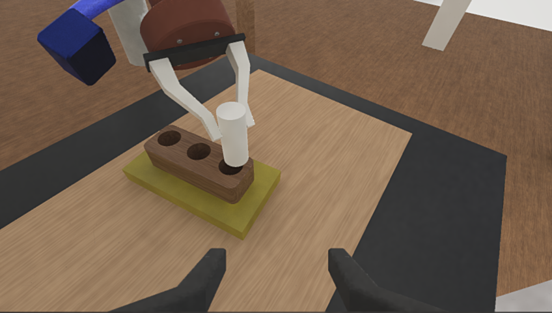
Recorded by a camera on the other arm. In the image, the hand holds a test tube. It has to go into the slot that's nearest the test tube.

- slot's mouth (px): [230, 165]
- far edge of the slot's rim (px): [229, 156]
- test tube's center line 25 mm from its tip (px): [234, 141]
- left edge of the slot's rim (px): [218, 167]
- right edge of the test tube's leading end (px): [247, 156]
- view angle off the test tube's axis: 42°
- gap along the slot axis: 10.2 mm
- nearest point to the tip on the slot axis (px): [230, 159]
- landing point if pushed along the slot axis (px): [237, 164]
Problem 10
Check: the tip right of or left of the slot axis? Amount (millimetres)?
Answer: right, 7.0 mm
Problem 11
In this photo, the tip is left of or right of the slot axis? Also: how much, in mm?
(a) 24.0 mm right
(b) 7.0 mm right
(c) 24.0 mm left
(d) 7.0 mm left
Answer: b
